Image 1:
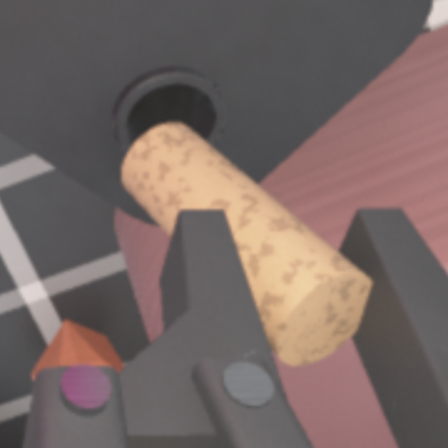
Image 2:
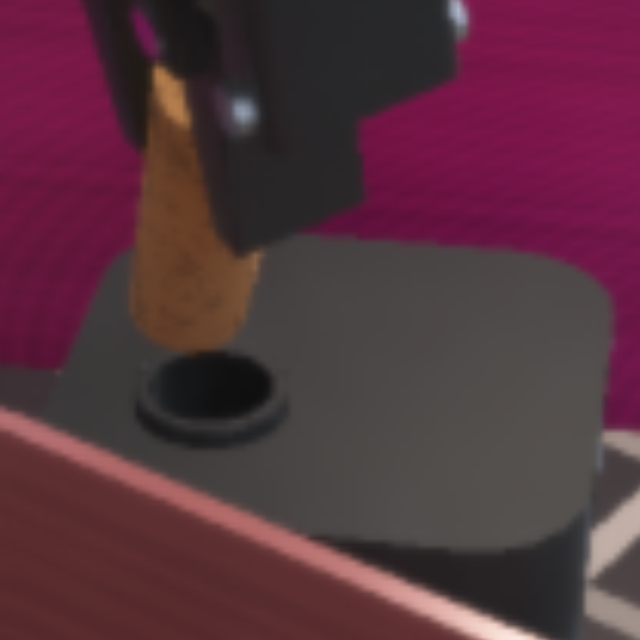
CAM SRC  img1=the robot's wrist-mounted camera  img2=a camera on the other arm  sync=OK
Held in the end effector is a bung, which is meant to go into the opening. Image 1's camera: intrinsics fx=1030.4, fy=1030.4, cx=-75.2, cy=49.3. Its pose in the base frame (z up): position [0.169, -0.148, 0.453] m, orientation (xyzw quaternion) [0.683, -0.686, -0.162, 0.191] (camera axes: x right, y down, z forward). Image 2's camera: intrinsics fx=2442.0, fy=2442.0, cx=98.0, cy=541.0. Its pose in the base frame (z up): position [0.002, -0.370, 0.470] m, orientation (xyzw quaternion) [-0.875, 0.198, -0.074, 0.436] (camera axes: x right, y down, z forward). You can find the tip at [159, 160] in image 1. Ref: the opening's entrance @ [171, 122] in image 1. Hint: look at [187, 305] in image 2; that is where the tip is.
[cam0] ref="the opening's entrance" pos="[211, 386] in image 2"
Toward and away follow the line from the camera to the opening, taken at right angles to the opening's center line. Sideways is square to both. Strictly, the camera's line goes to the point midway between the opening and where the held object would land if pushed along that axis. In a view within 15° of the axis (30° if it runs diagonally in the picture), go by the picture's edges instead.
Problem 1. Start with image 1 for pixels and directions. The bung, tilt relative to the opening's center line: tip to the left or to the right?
left
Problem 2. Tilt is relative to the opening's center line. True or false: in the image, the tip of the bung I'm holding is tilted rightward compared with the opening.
False
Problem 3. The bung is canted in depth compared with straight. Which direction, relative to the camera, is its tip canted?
Toward the camera
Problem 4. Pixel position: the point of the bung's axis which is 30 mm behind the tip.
[316, 310]
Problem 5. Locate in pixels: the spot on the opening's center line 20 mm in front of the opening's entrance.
[211, 211]
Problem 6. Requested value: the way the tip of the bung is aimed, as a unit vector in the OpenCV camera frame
[-0.40, -0.47, 0.79]
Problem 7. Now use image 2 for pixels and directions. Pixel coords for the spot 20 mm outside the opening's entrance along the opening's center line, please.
[208, 210]
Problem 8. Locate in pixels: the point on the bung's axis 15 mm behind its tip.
[205, 206]
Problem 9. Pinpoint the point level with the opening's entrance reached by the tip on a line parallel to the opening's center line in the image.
[188, 371]
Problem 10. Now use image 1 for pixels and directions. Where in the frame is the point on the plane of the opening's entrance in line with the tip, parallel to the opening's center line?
[145, 127]
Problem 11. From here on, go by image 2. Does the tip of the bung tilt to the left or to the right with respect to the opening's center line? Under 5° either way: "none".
left
